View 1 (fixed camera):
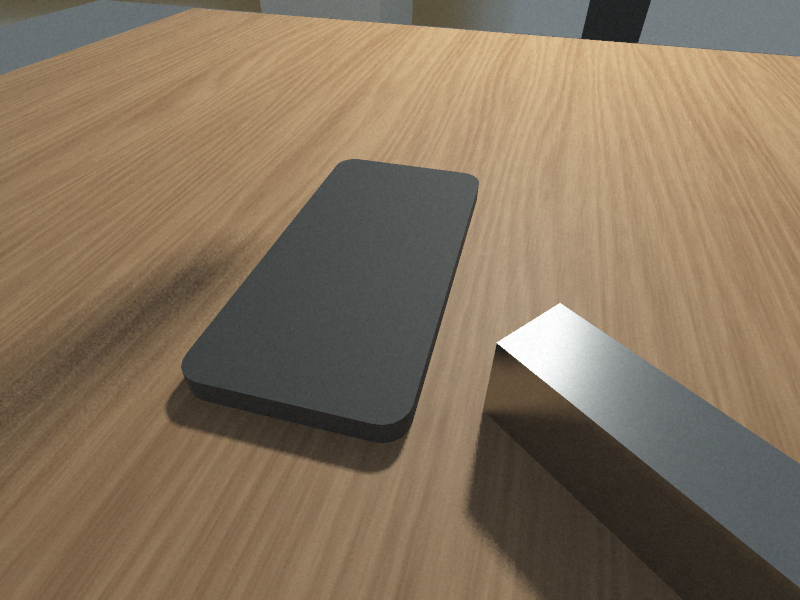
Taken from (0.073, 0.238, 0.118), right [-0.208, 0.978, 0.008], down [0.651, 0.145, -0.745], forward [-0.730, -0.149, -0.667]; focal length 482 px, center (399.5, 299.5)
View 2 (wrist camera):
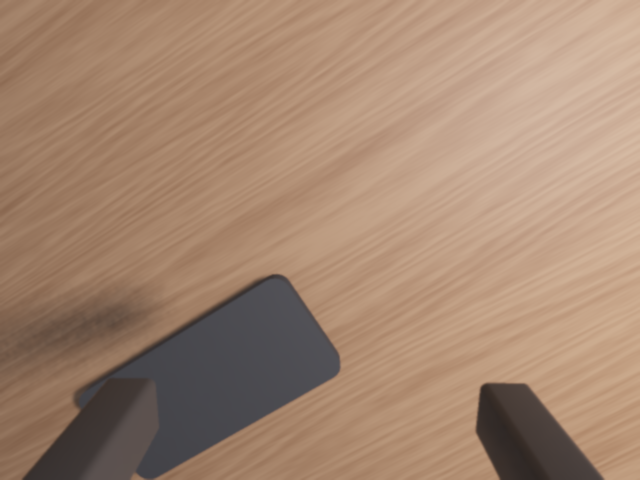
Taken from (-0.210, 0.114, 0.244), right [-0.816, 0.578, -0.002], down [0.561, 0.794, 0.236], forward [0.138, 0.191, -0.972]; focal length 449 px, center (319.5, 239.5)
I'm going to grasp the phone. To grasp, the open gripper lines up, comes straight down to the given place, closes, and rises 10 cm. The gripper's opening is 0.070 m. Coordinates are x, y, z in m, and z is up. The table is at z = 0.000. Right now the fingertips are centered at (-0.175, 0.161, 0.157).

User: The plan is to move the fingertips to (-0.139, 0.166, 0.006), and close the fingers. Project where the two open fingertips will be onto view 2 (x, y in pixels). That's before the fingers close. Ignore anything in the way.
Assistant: (208, 284) and (333, 285)

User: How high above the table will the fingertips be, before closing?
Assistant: 0.006 m

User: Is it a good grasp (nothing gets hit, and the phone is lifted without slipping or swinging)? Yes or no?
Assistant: No

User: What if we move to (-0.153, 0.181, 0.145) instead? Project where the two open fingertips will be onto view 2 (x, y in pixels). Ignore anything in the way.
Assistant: (156, 472) and (423, 476)

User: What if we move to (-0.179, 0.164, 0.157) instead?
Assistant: (179, 405) and (498, 409)

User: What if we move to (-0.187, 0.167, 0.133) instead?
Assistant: (234, 342) and (492, 346)

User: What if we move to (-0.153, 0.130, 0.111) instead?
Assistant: (91, 280) and (315, 283)

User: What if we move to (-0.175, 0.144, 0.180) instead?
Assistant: (39, 412) and (470, 418)

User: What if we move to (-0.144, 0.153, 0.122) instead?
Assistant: (100, 366) and (333, 369)

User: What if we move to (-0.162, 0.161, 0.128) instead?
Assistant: (160, 366) and (404, 369)
